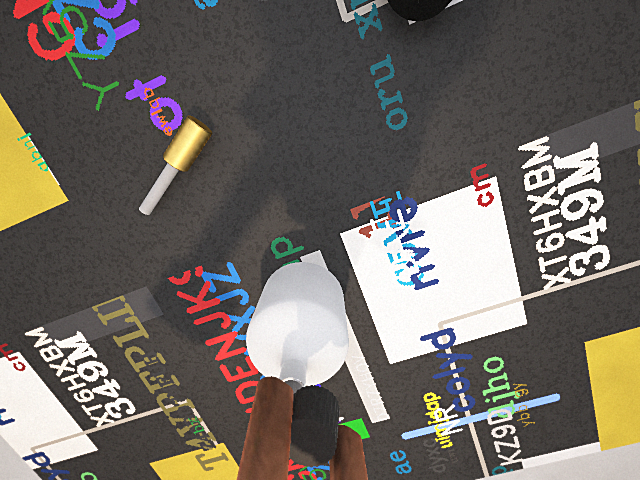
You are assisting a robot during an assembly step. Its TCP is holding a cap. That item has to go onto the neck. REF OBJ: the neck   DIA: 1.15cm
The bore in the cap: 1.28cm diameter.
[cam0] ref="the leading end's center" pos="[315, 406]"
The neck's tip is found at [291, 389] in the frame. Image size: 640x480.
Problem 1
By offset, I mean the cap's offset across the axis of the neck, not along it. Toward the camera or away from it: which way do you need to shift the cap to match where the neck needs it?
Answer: Away
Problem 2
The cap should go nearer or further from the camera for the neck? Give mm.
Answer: Further, 1.9 mm.
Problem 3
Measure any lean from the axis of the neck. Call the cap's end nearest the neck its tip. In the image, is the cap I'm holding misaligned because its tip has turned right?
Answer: Yes
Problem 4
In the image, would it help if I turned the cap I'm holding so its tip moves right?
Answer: No
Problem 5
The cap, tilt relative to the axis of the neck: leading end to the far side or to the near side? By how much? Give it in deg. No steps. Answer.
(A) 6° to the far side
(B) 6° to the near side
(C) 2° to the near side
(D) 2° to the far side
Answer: A
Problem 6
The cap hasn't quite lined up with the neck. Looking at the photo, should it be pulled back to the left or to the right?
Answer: It should be pulled back to the left.
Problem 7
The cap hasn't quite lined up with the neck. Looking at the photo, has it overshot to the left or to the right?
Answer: It has overshot to the right.
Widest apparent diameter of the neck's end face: 28 px
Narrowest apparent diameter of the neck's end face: 22 px
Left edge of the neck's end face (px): [277, 388]
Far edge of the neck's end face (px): [290, 400]
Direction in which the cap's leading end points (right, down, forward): [0.15, -0.22, 0.96]
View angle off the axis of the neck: 43°
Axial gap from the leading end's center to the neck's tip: 9.8 mm
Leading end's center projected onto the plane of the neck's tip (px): [315, 387]
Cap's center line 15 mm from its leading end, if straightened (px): [313, 442]
